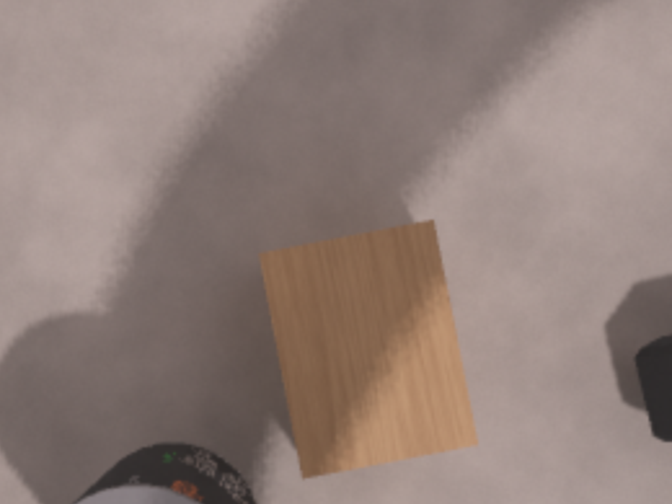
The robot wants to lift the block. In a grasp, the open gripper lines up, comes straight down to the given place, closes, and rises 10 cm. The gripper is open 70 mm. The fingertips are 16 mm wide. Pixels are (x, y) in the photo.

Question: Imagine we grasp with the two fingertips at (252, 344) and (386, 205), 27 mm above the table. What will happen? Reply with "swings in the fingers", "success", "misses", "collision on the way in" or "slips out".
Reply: slips out
